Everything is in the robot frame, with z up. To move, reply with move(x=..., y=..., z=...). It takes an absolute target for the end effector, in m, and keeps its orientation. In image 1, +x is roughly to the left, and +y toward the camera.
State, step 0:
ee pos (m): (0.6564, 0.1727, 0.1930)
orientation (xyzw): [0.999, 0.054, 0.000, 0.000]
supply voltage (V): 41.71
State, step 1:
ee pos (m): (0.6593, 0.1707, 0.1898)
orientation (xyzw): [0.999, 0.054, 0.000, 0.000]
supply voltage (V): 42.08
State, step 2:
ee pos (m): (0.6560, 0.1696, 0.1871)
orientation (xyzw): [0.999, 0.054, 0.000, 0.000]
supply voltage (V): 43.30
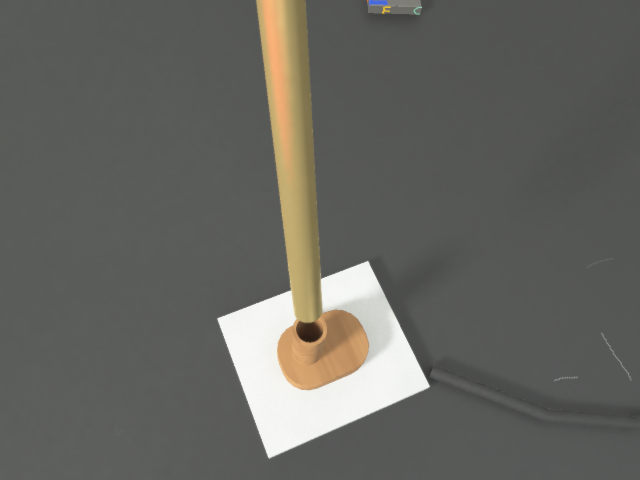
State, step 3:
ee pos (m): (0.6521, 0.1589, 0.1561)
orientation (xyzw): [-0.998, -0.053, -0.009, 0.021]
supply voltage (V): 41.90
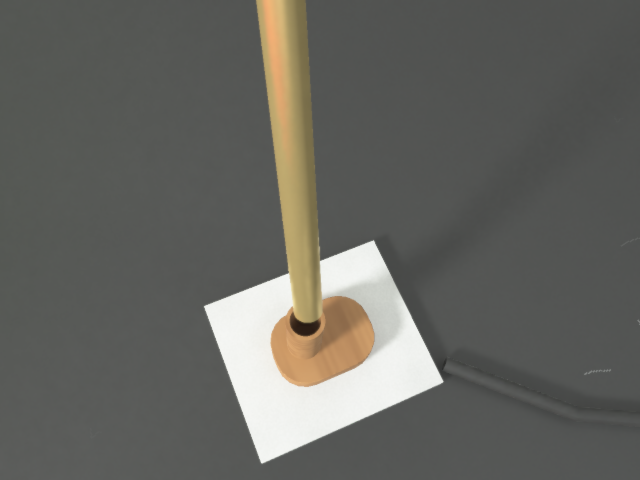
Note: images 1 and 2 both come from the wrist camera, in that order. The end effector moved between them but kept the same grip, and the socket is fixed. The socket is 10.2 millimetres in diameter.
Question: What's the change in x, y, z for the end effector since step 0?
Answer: (-0.0043, -0.0138, -0.0369)
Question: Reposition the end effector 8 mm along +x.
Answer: move(x=0.6601, y=0.1589, z=0.1561)
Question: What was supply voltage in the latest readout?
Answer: 41.90 V
